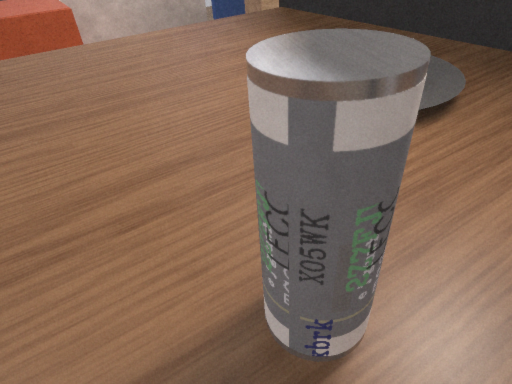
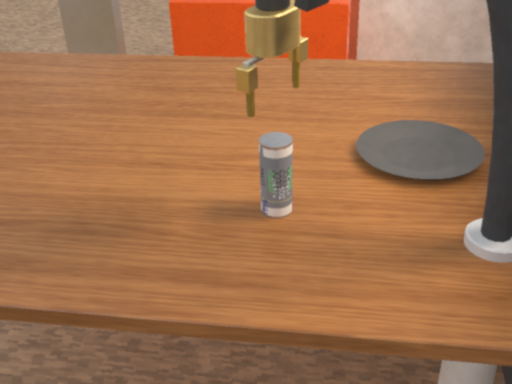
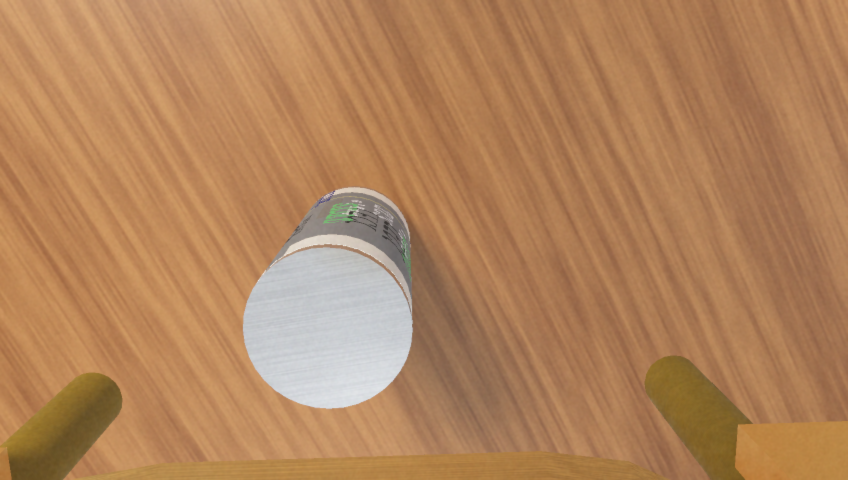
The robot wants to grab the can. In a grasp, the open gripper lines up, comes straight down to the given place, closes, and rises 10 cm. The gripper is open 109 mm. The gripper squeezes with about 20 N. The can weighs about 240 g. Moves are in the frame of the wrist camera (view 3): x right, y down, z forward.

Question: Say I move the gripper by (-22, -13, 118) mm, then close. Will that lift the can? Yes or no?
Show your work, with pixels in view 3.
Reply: Open fingertips: (194, 293) and (491, 285)
Their height above the table: 93 mm
Way in: clear.
The fingers overlap it by 41 mm from their tips.
Width at the pads: 52 mm
Once gripped, the pads press on it head-on.
Weight: about 240 g
Center of mass: (344, 275), 1 mm horizontally from the middle of where it's gripped
The pads can hold that.
Answer: Yes
